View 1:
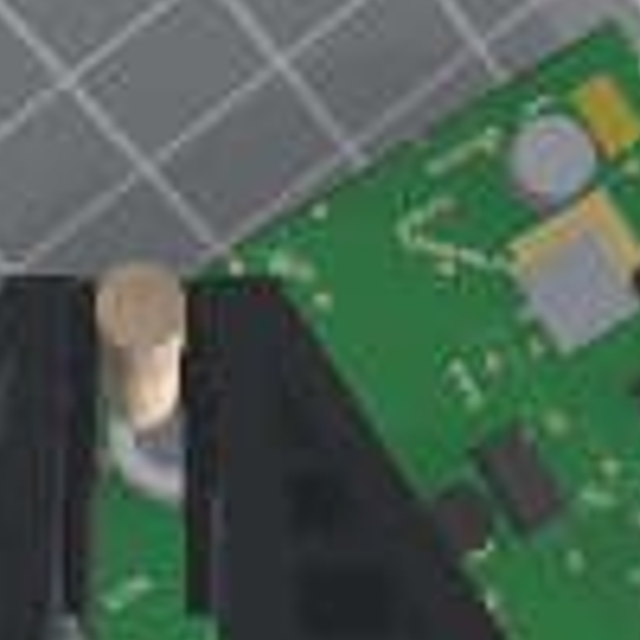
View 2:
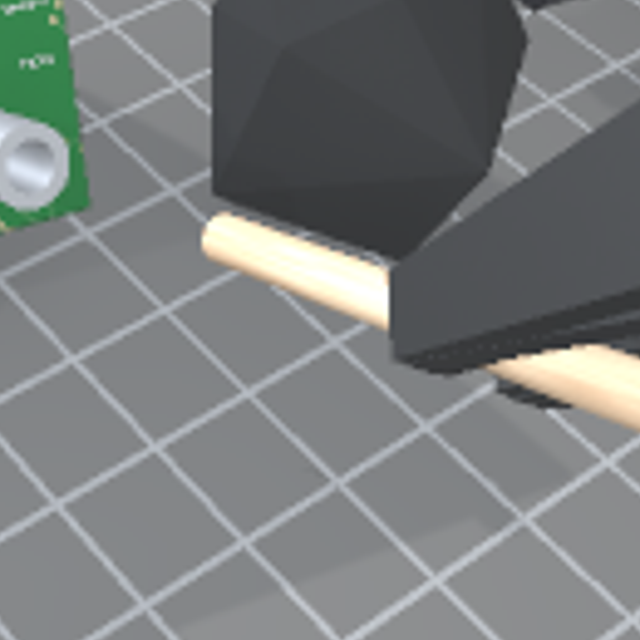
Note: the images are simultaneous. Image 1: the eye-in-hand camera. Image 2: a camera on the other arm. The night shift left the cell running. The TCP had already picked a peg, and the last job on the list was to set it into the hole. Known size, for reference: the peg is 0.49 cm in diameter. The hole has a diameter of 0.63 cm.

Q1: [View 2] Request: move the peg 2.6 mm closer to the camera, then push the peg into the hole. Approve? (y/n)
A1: Yes. It's already straight, so go ahead.
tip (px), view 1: (140, 393)
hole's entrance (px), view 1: (172, 430)
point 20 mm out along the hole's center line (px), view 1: (174, 411)
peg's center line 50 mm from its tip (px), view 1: (140, 316)
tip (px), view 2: (223, 238)
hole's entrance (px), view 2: (30, 166)
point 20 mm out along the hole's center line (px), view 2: (121, 200)
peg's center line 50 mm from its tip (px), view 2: (629, 391)
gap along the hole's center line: 35.1 mm
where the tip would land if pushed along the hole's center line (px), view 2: (49, 173)
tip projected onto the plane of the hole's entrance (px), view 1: (140, 429)
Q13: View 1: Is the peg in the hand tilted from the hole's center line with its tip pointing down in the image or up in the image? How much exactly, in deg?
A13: 0°
